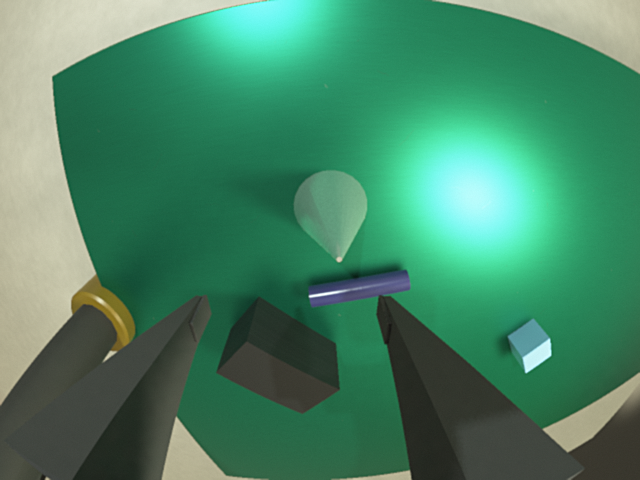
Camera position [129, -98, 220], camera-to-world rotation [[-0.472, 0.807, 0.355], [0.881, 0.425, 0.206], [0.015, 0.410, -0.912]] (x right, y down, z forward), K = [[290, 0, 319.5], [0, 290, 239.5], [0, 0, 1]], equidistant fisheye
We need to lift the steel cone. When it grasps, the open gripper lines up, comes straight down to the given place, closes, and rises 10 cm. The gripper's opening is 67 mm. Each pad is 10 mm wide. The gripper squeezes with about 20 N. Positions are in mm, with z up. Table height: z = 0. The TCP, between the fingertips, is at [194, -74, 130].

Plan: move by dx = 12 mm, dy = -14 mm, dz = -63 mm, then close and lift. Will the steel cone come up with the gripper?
No

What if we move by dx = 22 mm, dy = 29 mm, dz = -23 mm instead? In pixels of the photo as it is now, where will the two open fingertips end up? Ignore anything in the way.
[262, 329] and [389, 327]

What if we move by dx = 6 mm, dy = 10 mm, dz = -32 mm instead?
[242, 282] and [375, 281]
